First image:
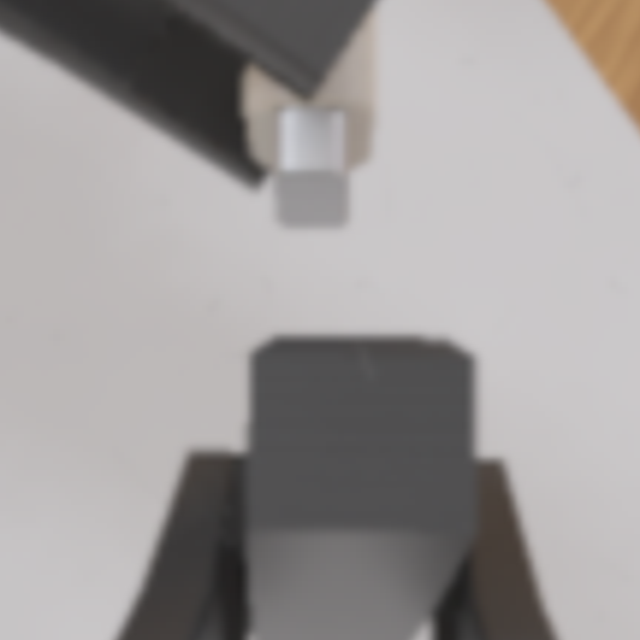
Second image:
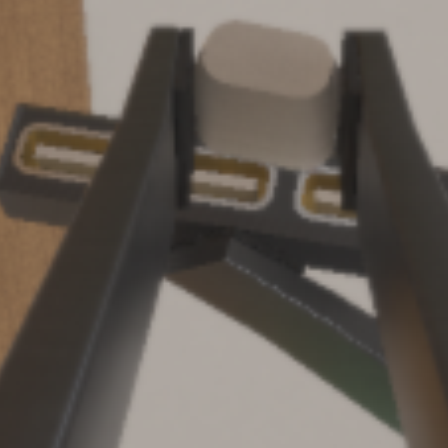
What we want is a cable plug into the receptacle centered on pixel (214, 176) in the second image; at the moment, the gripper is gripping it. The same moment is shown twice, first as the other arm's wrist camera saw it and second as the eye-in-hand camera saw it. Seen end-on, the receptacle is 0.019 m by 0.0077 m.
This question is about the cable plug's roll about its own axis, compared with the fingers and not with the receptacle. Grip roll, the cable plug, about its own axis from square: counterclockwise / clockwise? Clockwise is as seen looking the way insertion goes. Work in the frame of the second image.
Clockwise

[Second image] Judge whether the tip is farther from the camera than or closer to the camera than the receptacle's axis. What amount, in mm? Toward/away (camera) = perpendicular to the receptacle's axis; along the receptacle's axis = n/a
6 mm closer

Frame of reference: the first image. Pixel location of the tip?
[311, 202]

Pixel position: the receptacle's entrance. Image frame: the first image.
[334, 456]

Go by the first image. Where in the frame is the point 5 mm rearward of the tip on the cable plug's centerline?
[311, 152]

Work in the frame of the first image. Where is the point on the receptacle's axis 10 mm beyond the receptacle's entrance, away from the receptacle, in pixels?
[335, 359]

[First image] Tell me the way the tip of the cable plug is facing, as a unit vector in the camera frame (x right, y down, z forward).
[-0.01, 0.99, -0.15]

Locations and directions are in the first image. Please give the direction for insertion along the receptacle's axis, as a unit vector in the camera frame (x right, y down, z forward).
[-0.01, 0.98, -0.21]

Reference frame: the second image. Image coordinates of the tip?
[266, 144]

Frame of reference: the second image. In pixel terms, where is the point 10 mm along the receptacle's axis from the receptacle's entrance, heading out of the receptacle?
[209, 152]

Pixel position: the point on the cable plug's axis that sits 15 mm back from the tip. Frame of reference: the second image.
[267, 101]

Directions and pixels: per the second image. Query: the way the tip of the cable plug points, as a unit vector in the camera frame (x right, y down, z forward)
[0.00, 0.48, 0.88]

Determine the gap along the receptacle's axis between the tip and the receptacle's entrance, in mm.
23

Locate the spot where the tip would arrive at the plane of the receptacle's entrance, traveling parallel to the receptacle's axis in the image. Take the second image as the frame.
[272, 201]

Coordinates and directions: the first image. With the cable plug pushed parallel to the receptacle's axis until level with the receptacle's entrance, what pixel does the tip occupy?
[308, 430]
